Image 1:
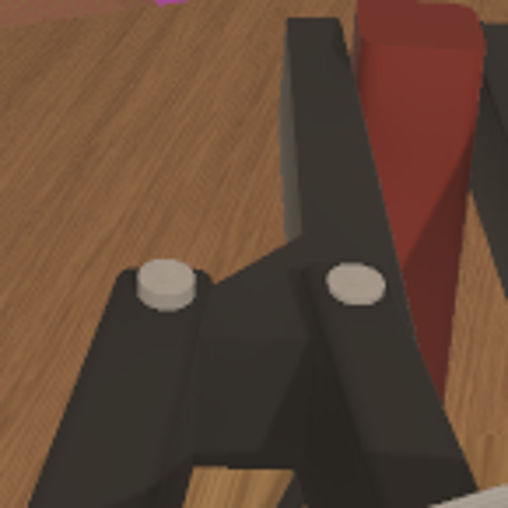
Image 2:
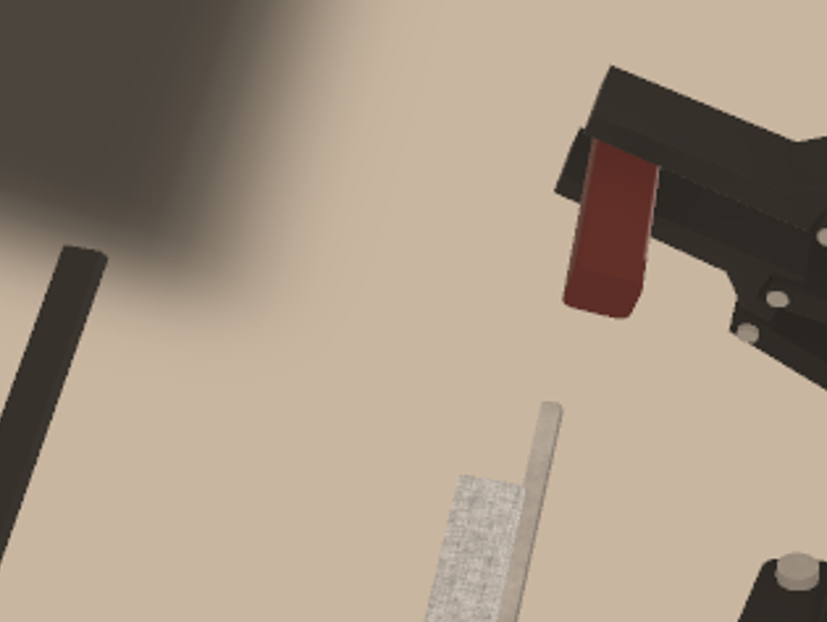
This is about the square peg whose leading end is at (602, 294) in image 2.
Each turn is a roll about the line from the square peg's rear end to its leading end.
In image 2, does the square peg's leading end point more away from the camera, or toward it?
Toward

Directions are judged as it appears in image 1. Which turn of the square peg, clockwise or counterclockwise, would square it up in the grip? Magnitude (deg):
Counterclockwise, 4.9 degrees

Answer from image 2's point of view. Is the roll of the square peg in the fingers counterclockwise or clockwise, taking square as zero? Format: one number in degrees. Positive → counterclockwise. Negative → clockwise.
4.9

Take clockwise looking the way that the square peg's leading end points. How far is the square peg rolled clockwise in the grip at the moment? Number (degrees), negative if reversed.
4.9
